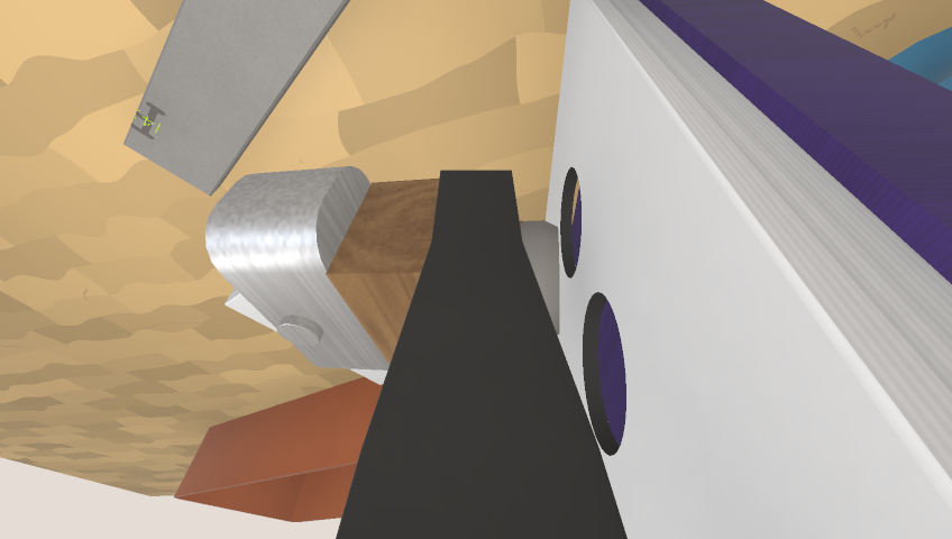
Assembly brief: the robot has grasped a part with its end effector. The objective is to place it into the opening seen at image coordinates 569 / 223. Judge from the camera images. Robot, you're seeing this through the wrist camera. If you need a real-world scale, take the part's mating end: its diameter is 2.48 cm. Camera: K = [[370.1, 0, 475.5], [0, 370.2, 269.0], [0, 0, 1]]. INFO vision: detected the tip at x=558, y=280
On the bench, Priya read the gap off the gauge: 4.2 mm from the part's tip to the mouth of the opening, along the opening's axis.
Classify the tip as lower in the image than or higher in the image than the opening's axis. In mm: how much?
Lower, 12.4 mm
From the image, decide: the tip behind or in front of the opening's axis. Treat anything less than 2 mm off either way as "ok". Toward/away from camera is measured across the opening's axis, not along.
In front
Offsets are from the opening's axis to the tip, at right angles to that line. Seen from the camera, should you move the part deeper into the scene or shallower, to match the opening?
Deeper
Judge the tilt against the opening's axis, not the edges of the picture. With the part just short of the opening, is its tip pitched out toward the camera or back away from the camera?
Out toward the camera
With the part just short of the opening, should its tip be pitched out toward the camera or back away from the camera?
Back away from the camera
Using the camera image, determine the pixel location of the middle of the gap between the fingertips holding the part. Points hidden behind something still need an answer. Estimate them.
x=476, y=251
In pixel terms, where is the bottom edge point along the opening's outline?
x=569, y=278
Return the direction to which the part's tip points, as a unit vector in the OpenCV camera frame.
[0.98, -0.01, -0.20]
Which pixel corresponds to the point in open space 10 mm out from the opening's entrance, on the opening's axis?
x=526, y=224
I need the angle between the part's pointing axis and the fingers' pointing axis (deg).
97°
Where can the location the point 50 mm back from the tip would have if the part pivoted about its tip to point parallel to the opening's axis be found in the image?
x=323, y=281
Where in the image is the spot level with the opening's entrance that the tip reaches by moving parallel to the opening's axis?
x=579, y=280
